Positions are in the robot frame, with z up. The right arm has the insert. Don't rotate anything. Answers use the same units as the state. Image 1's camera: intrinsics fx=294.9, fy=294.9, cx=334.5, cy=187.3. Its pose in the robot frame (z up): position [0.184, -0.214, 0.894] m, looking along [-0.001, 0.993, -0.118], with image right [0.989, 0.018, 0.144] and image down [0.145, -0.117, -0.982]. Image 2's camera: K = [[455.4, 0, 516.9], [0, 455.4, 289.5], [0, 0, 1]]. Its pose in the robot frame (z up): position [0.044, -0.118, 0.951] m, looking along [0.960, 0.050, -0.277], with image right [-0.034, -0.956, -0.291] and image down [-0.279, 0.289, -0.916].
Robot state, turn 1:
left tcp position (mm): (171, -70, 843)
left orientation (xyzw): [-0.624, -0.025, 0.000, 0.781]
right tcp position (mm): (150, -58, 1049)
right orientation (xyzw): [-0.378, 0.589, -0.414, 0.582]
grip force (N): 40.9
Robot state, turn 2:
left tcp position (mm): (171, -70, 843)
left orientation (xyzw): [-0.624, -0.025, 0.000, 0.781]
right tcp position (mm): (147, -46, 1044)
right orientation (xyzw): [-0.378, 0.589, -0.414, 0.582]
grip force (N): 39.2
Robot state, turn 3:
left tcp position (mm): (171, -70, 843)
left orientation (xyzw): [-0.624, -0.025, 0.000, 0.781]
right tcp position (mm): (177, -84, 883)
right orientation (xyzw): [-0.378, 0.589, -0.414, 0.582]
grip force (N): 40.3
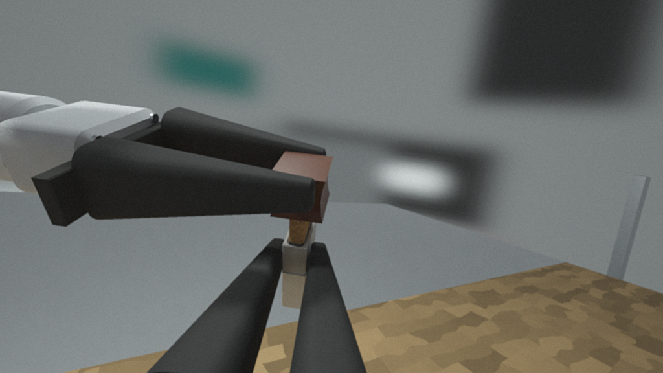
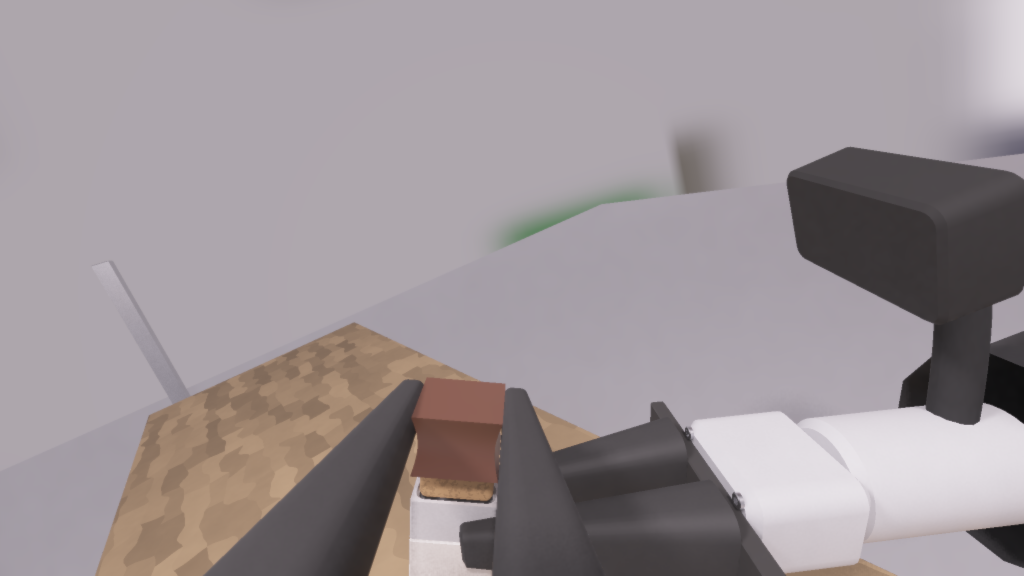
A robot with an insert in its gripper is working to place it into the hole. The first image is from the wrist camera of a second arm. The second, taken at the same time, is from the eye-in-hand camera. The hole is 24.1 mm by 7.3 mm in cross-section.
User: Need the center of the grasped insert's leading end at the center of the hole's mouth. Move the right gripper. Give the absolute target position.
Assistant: (177, -84, 883)
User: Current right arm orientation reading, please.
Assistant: [-0.378, 0.589, -0.414, 0.582]
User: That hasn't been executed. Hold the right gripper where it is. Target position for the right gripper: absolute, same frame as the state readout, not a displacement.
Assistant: (177, -84, 883)
